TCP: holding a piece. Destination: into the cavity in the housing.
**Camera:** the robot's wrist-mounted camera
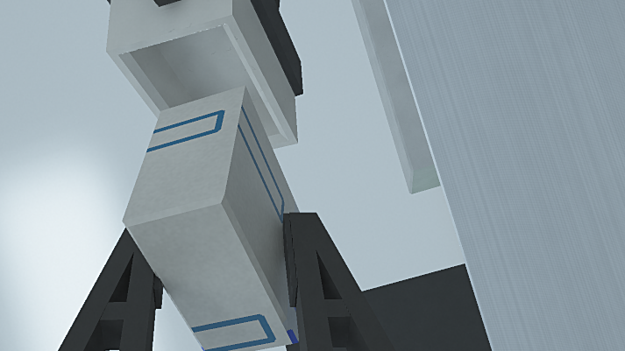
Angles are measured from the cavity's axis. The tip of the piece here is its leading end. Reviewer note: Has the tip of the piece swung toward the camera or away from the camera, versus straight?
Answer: The tip has swung 20° away from the camera.
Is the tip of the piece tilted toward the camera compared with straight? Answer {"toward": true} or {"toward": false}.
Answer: {"toward": false}
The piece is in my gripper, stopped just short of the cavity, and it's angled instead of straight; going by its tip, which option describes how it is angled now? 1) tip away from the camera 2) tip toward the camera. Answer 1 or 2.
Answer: 1
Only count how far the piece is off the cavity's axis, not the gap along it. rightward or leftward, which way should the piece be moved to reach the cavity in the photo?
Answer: leftward
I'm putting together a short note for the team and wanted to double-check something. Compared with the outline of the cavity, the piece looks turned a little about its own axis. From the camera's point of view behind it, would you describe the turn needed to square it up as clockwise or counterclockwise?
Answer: Clockwise
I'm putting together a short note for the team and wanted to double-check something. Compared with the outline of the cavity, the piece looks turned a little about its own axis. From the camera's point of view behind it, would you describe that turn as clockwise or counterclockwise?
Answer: Counterclockwise
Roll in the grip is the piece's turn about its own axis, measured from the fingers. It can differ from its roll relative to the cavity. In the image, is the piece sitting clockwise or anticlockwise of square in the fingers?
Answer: anticlockwise
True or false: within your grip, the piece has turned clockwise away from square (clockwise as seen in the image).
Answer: False
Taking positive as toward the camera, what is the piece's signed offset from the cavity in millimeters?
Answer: +2.7 mm
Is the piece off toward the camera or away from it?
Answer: toward
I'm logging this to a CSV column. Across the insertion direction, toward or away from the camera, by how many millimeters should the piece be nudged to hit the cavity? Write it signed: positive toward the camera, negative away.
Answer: -2.7
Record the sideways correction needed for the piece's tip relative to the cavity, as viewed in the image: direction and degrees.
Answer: Left, 7°
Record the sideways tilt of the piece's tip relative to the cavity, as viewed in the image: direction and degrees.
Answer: Right, 7°
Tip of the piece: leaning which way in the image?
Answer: Right
